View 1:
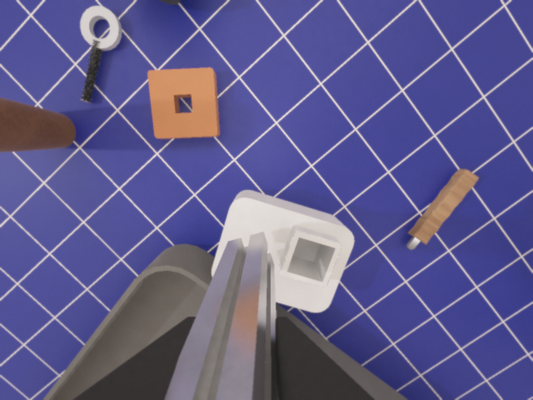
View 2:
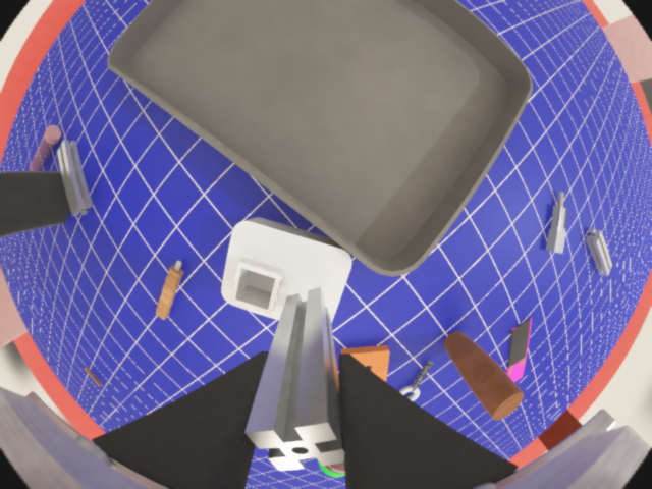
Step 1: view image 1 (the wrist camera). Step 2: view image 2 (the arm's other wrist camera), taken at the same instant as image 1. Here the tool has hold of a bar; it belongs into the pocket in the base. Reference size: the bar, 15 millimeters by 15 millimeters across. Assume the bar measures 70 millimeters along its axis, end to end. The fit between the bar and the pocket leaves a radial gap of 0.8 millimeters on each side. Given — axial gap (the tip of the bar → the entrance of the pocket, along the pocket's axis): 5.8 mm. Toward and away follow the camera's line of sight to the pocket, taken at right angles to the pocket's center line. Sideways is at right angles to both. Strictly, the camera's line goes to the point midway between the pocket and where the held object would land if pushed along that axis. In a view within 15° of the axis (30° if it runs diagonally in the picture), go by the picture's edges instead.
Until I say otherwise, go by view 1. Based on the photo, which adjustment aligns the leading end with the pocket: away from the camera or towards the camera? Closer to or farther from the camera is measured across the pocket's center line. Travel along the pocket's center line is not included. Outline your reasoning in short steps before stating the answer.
View 1: leading end at (251, 253), pocket at (310, 260)
View 2: leading end at (309, 307), pocket at (254, 289)
Let g be the gap along the axis, d the offset away from view 1's camera, and s the offset to the right in view 1
s ≈ -24.0 mm
In view 1 it looks -11.1 mm out along the axis: 0.45 g + 0.87 d + 0.21 s = -11.1
In view 2 it looks -7.6 mm out along the axis: 0.45 g - 0.59 d + 0.67 s = -7.6
Solving: g = 5.8 mm, d = -10.0 mm
So: Away
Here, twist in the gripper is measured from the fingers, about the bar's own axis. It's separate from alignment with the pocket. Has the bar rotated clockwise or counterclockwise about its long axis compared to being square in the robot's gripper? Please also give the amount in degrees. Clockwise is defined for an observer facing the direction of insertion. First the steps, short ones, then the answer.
Across its leading end, its midline runs from (233, 257) to (269, 248)
Square in the fingers, that would run from (232, 252) to (269, 253)
So it's rolled about 17° counterclockwise
So: 17 degrees counterclockwise
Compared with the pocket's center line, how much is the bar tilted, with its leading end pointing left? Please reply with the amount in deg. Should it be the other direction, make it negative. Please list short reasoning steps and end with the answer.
Leading end at (251, 253)
50 mm back along its center line: (233, 359)
If it were straight, that would be at (239, 352)
The difference has a component of 7.4 px left
At about 4.79 px/mm, that's 7.4 / 4.79 = 1.5 mm
Its rear end leans asin(1.5 / 50) = 2° that way, so its leading end points right
So: -2
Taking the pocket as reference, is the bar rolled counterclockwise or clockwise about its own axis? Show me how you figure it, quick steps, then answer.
Across its leading end, its midline runs from (233, 257) to (269, 248)
Matched to the pocket, that would run from (233, 247) to (268, 258)
So it's rolled about 34° counterclockwise
So: Counterclockwise
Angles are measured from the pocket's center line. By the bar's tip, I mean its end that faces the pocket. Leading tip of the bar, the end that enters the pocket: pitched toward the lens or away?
Toward the lens
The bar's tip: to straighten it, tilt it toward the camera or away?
Away, by 2°.
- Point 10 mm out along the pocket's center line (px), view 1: (315, 271)
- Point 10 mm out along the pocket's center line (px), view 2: (248, 297)
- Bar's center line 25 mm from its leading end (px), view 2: (307, 336)
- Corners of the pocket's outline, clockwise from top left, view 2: (241, 267), (275, 278), (267, 309), (235, 299)
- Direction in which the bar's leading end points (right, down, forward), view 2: [-0.04, -0.15, 0.99]
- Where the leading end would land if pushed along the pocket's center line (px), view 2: (309, 301)
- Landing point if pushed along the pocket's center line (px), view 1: (251, 247)
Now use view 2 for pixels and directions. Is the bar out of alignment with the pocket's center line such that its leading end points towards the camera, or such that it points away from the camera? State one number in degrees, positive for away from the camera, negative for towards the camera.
2
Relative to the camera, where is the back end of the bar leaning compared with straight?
Toward the camera
